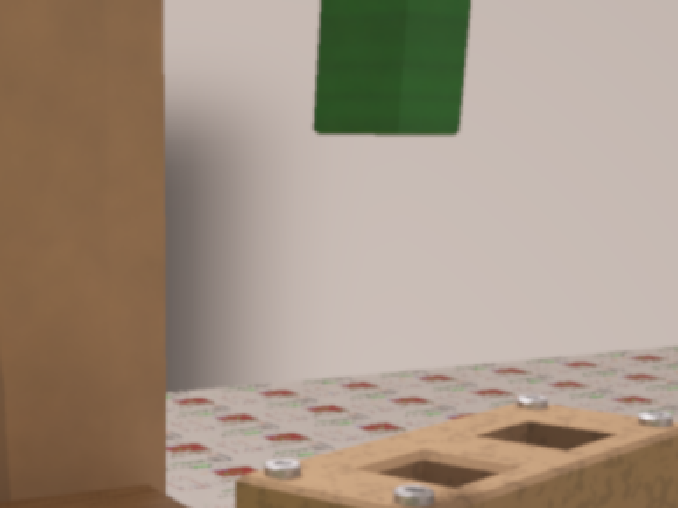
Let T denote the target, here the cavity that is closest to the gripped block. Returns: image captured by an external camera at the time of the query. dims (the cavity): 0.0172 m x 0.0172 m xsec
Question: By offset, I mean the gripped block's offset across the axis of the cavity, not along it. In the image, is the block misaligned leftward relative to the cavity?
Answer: Yes

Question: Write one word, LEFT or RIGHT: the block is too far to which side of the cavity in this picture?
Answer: LEFT

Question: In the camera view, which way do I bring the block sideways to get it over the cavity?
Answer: To the right

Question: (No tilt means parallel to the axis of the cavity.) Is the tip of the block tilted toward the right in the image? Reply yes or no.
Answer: no

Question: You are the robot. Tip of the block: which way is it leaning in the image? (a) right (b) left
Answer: b

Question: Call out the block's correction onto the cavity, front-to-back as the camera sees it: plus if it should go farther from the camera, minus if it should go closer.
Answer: -3 mm

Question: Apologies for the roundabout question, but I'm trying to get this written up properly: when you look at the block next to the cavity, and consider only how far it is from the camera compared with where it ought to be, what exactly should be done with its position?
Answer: Move it closer to the camera

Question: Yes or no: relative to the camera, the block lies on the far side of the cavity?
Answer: Yes
